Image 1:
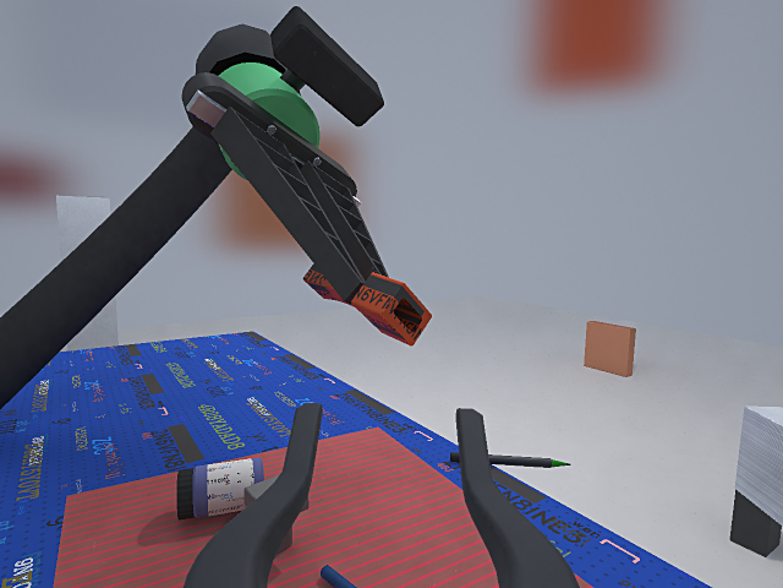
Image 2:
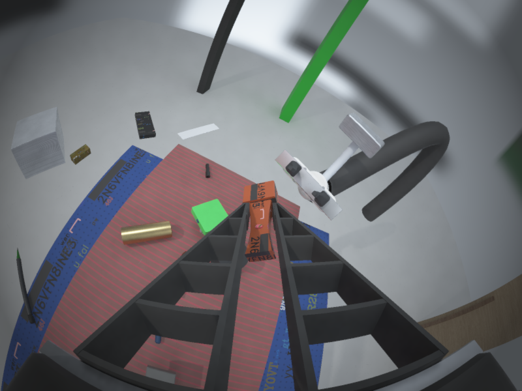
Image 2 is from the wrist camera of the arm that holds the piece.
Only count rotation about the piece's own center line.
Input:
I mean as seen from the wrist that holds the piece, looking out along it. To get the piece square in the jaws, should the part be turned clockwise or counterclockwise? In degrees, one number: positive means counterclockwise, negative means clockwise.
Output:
-15

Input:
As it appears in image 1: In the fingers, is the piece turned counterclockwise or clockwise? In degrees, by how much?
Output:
15° clockwise
